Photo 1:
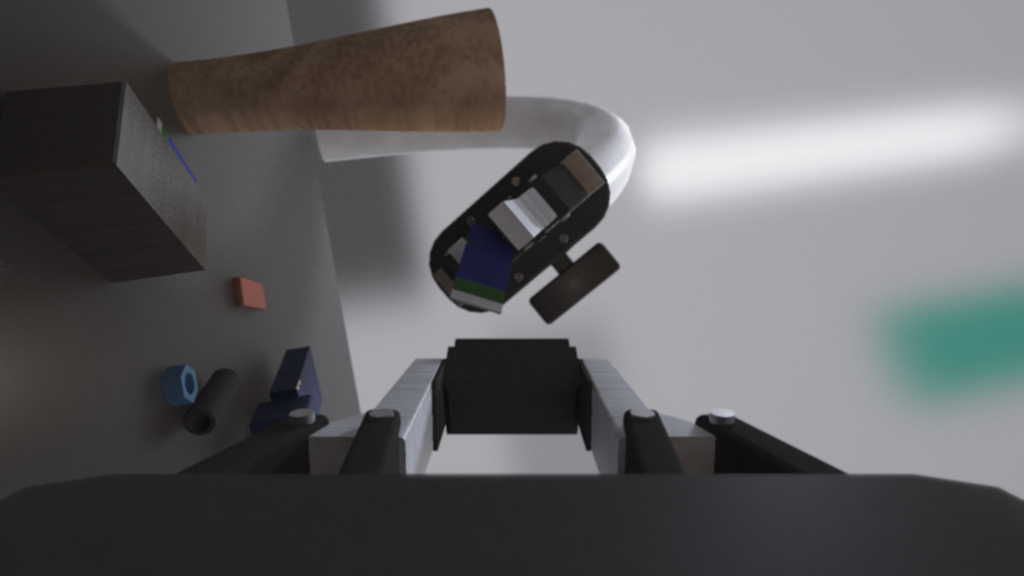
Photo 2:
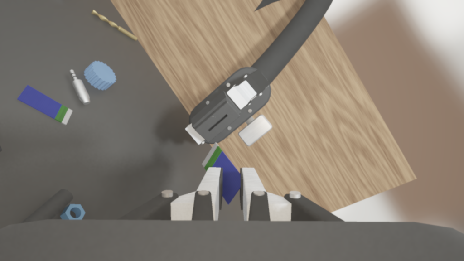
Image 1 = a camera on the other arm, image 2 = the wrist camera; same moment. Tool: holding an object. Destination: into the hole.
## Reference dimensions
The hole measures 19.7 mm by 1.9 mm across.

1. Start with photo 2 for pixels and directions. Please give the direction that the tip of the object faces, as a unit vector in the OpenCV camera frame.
[-0.48, -0.53, 0.70]
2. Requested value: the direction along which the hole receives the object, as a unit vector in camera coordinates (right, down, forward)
[-0.16, -0.44, 0.88]
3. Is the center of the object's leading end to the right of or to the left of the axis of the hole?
Left
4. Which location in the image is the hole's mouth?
[217, 123]
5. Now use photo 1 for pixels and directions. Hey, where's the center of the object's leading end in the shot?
[475, 306]
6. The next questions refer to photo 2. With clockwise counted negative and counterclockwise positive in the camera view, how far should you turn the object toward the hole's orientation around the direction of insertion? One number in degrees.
-18°
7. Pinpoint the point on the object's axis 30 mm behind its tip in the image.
[229, 182]
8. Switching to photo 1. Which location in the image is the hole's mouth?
[512, 359]
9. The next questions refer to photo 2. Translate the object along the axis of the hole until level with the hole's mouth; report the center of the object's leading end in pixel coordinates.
[205, 134]
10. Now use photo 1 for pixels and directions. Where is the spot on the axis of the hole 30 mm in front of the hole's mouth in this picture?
[512, 307]
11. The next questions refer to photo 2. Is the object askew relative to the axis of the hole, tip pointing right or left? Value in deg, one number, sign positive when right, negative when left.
-18
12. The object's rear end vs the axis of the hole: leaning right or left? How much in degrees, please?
Right, 18 degrees
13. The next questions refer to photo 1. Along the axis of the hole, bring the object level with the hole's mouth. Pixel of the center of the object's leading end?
[469, 357]
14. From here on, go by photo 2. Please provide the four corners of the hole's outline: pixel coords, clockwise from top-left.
[207, 130], [226, 114], [227, 116], [209, 131]
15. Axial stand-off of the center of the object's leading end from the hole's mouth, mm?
29.7 mm
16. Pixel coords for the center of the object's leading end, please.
[209, 153]
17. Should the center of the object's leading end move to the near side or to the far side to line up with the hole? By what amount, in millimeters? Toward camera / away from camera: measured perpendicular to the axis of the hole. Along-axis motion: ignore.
Near side, 7.2 mm
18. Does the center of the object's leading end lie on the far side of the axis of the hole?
Yes
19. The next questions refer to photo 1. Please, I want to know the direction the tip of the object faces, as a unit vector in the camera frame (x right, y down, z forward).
[-0.15, 0.76, -0.64]
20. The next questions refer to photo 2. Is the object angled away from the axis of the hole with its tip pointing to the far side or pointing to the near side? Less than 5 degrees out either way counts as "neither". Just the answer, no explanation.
Near side
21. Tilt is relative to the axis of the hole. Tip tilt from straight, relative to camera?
13° toward the camera.
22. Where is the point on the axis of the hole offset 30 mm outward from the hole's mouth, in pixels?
[222, 141]
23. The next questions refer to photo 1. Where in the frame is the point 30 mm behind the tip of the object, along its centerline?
[490, 246]
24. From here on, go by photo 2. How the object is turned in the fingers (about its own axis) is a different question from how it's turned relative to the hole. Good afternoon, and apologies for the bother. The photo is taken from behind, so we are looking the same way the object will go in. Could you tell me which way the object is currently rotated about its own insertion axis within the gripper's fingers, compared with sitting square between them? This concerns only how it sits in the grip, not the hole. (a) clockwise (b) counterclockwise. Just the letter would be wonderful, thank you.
a
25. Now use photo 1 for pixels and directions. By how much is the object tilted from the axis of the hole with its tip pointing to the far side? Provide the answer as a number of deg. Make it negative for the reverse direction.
20
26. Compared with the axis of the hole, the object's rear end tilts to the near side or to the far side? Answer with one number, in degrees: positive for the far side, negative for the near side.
-20
